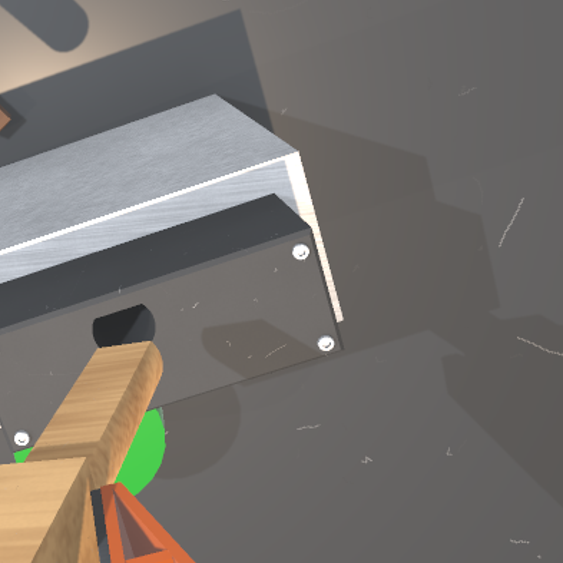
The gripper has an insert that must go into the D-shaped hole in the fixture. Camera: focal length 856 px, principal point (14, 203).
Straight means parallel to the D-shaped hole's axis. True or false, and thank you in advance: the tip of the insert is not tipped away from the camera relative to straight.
False

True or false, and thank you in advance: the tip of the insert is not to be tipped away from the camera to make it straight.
True

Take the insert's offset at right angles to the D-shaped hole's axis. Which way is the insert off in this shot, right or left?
It's off to the left.

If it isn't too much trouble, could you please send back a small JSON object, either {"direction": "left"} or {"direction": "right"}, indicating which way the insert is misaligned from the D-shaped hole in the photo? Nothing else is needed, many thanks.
{"direction": "left"}

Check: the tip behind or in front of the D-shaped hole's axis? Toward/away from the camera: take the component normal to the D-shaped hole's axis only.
In front

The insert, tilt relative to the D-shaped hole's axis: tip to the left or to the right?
Right

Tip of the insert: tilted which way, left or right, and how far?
19° to the right

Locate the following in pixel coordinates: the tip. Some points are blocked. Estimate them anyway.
(129, 361)

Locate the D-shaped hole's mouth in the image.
(123, 328)

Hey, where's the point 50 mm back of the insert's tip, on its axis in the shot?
(74, 461)

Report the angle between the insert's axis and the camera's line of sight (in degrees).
27°

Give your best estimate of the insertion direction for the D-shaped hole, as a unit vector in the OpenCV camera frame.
[0.00, -0.28, 0.96]

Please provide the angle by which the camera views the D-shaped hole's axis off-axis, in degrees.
25°

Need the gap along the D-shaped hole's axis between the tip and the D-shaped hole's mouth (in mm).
47.0 mm

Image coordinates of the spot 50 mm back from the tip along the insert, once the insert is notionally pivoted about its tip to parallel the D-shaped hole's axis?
(162, 476)

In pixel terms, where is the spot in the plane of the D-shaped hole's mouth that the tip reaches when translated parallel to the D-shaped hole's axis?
(109, 291)

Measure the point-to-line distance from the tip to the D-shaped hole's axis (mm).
13.3 mm
